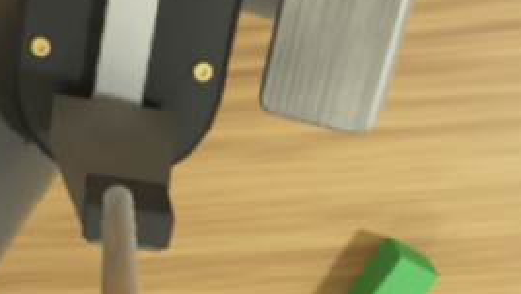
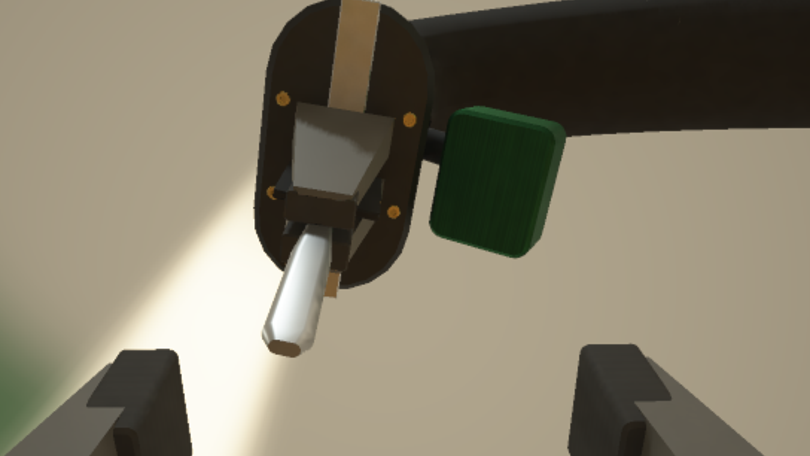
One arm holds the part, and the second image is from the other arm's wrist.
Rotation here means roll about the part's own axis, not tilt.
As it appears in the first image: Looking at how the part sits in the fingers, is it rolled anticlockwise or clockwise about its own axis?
anticlockwise

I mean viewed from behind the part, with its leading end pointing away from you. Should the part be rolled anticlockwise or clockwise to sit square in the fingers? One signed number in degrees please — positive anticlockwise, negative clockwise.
-4

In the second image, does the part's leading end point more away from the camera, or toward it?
toward

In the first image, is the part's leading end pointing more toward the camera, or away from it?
away

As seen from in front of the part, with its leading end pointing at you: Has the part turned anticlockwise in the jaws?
no
